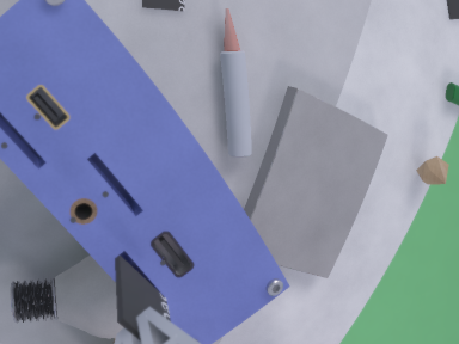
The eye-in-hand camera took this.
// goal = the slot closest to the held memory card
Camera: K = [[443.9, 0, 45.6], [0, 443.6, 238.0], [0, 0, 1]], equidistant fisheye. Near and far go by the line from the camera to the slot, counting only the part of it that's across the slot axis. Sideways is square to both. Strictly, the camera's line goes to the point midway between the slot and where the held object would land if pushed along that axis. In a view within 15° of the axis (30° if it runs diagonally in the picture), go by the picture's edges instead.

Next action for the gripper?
Swing the held memory card's back end 7° right and 2° closer to the camera, pivoting on its leading end. Turn it 6° clockwise, as seen from its back end. Move the held memory card 4 mm farther from the camera. Then guide it straight in.

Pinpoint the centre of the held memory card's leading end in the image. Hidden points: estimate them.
[141, 279]

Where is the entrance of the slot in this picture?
[142, 277]

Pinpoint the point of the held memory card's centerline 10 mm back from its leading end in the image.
[143, 297]

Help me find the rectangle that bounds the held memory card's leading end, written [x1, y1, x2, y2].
[114, 254, 166, 301]

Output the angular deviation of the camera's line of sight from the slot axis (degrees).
31

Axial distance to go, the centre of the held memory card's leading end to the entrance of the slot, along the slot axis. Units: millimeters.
8 mm

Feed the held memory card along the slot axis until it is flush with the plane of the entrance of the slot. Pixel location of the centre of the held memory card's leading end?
[137, 268]

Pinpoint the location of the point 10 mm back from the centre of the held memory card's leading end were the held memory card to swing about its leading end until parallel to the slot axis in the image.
[147, 294]
